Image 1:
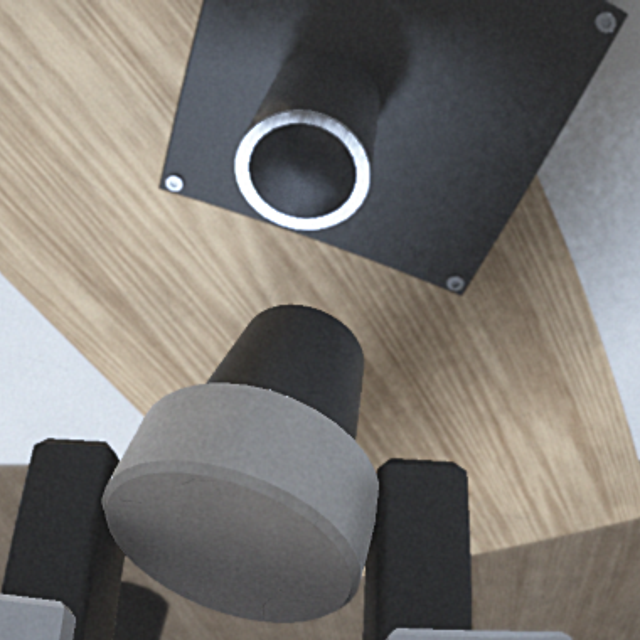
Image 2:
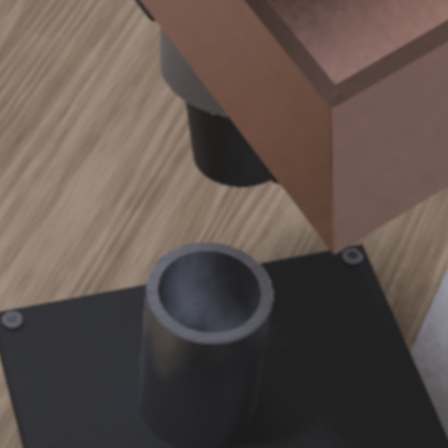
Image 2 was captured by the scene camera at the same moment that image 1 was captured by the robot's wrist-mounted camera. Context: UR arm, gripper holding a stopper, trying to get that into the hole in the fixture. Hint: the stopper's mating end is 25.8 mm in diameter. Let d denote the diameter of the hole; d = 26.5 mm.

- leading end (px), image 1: x=302, y=355
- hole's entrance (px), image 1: x=302, y=172
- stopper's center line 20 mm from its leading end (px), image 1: x=269, y=440
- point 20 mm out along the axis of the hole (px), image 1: x=289, y=213
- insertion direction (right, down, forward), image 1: [0.19, -0.76, 0.62]
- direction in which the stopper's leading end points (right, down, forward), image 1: [0.29, -0.73, 0.61]
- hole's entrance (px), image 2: x=209, y=291
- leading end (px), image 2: x=240, y=154
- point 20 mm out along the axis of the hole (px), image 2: x=214, y=242
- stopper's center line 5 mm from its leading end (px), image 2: x=240, y=138
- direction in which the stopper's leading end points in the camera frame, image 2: [0.03, 0.72, 0.69]
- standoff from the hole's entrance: 62.5 mm
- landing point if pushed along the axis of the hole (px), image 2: x=219, y=319
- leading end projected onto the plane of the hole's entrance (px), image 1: x=338, y=185

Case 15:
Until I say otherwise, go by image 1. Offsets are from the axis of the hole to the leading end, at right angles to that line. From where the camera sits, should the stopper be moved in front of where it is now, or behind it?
in front

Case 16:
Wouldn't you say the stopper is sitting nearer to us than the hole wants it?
No

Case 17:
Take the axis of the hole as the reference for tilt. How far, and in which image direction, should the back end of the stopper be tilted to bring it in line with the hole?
6° to the right

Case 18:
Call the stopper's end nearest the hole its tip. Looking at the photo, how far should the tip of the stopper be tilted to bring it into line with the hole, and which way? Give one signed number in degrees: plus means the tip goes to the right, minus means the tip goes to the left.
-6°

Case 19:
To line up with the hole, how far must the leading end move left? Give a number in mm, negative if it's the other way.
9.2

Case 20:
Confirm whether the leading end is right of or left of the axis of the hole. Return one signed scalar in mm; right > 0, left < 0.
9.2

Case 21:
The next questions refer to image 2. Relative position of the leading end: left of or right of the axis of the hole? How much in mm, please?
3.5 mm right
